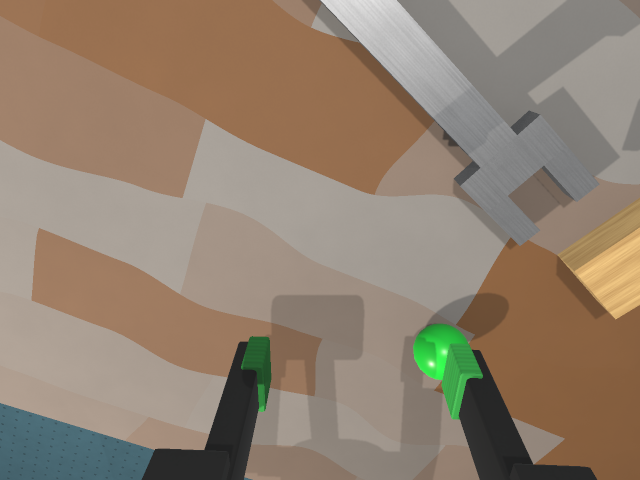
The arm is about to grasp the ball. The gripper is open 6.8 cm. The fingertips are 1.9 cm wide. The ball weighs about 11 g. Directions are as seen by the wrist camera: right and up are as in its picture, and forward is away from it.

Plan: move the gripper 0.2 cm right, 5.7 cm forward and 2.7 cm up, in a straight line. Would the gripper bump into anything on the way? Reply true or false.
false
